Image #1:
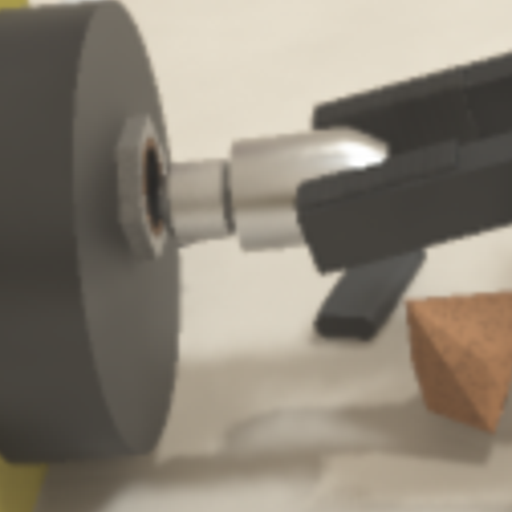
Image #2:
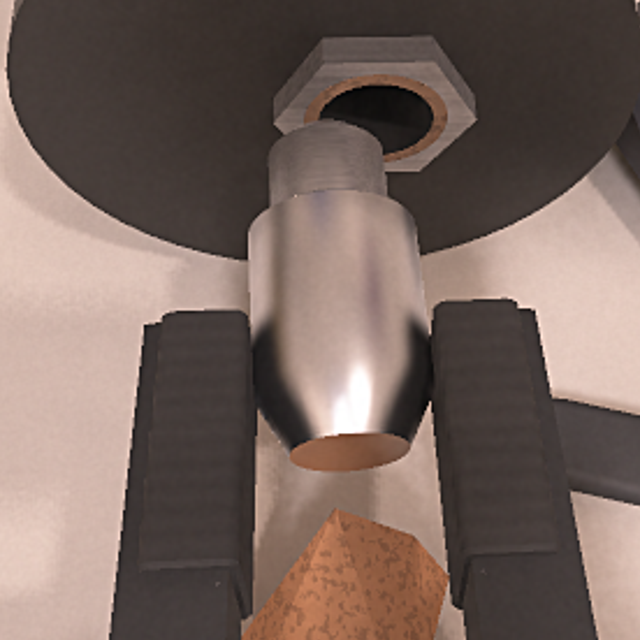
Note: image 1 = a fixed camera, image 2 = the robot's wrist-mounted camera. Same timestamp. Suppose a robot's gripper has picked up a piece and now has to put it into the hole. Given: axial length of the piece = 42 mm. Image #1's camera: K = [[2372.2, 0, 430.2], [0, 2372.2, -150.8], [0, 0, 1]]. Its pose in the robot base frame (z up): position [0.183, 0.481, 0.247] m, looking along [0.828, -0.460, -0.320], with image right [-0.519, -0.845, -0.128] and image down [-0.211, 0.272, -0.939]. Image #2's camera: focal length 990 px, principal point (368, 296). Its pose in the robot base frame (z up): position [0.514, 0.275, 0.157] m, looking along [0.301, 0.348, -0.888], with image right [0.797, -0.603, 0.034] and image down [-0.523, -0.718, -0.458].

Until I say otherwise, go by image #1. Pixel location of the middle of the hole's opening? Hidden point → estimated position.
(153, 187)

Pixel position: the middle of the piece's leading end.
(165, 204)

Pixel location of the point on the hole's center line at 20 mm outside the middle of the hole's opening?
(258, 177)

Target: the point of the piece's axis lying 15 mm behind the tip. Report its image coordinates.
(245, 195)

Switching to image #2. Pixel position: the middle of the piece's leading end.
(324, 144)

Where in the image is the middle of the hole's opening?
(375, 121)

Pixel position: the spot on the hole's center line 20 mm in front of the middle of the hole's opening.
(384, 253)

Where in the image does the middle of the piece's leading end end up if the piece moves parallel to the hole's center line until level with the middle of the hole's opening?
(323, 124)

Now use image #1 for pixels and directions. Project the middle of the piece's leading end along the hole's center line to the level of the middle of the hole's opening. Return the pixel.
(148, 206)

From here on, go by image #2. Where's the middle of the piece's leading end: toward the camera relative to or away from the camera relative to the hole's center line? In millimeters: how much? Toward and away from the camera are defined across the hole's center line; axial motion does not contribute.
0 mm

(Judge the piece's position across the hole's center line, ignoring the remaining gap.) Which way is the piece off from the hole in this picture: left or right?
left

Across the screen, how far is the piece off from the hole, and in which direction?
7 mm to the left

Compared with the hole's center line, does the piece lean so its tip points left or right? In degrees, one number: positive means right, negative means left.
-2
